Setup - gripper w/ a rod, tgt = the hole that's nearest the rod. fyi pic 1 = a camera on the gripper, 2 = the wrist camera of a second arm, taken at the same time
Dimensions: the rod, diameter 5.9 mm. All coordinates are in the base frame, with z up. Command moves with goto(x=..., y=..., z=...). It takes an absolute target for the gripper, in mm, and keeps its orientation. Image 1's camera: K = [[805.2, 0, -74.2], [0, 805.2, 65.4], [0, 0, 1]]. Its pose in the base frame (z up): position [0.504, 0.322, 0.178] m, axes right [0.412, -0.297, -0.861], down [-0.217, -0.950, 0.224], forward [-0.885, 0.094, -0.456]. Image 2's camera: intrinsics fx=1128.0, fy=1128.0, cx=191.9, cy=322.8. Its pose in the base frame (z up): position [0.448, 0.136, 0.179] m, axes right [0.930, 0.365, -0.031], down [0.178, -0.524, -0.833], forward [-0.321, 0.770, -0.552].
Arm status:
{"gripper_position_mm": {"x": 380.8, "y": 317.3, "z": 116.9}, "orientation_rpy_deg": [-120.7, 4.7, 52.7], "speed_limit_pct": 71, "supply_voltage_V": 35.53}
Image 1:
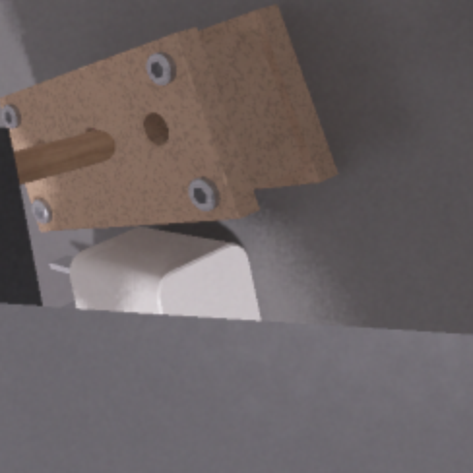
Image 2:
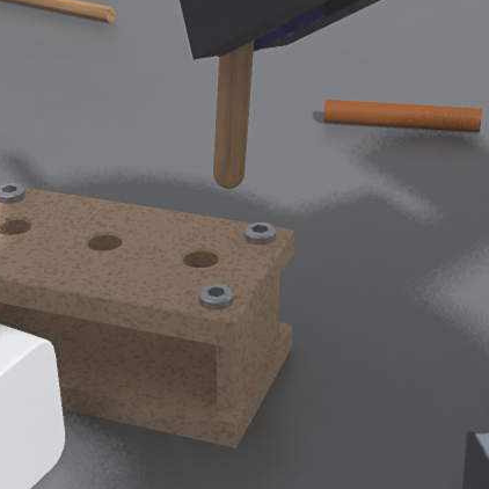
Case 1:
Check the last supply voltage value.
35.53 V
